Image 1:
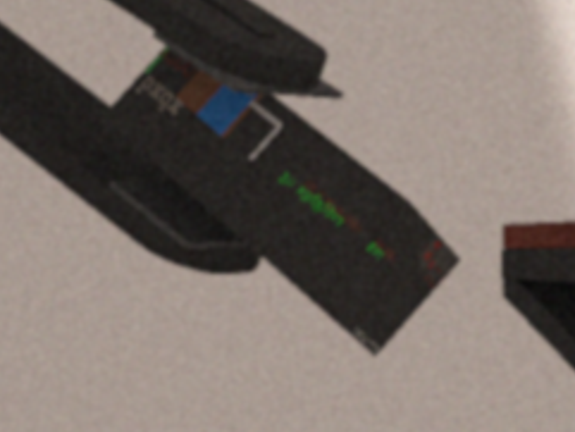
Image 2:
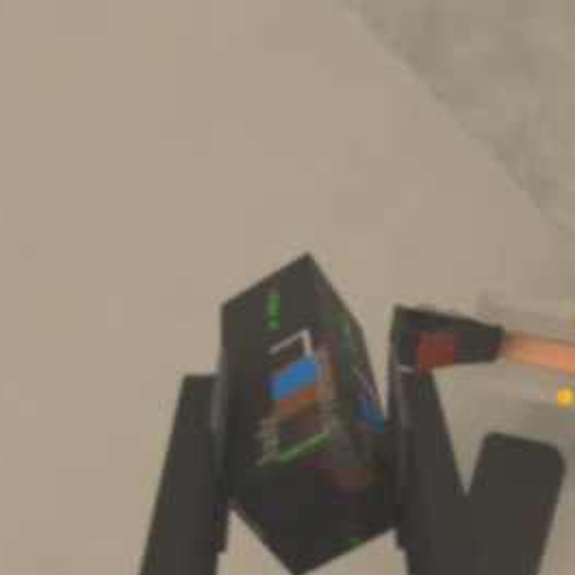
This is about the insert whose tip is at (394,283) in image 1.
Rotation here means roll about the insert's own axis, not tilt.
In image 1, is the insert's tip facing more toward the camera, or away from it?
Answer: toward
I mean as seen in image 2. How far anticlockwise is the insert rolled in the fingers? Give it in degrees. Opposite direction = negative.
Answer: +31
